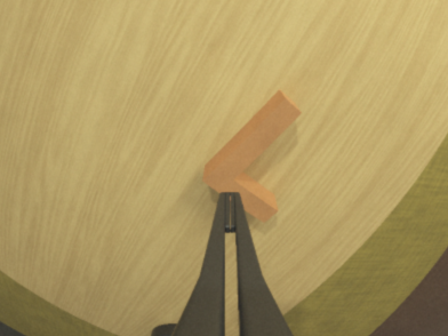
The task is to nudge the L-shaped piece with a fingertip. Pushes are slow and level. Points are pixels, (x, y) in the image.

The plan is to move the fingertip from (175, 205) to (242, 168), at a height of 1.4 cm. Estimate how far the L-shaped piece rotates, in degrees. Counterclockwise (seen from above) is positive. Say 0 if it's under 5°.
0
